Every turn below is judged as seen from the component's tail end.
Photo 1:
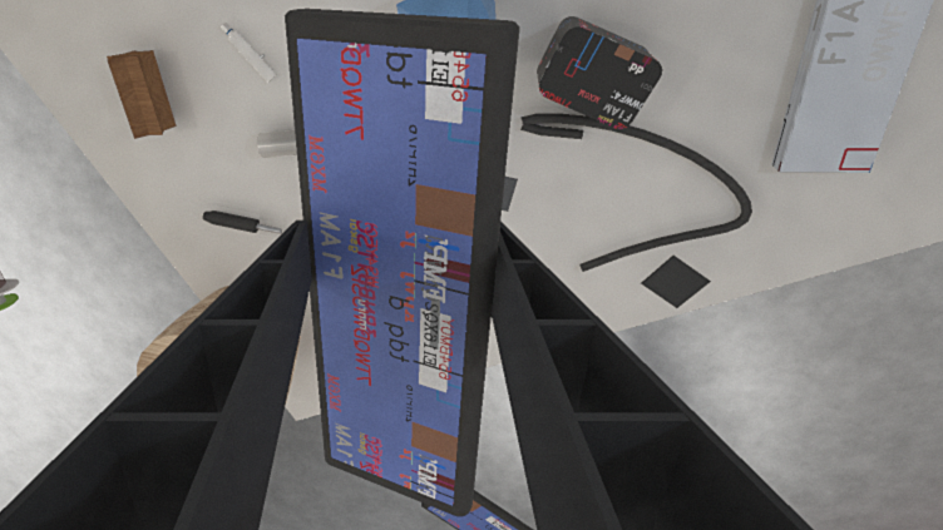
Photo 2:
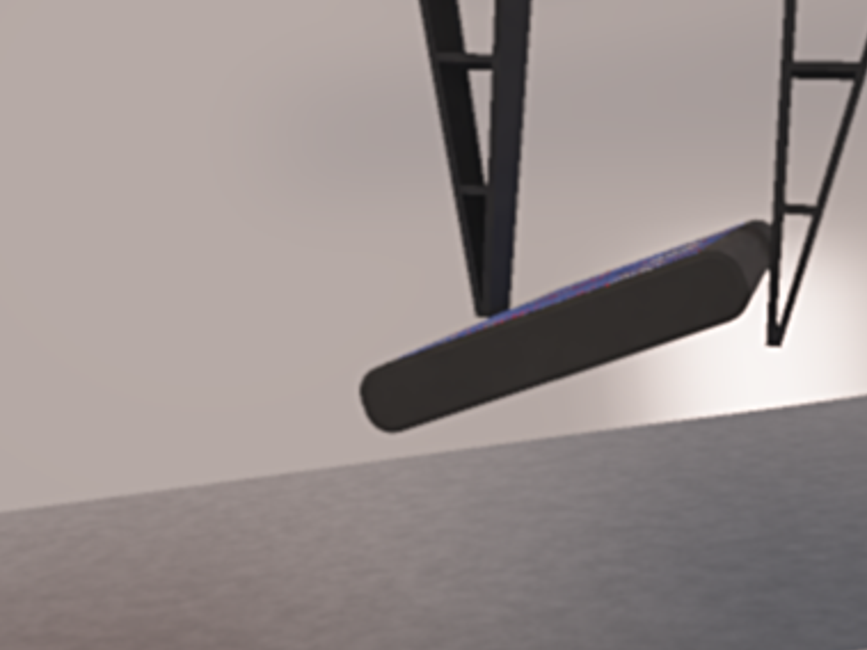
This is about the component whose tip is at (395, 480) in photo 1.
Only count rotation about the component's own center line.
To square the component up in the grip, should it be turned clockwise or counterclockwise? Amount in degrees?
25° counterclockwise
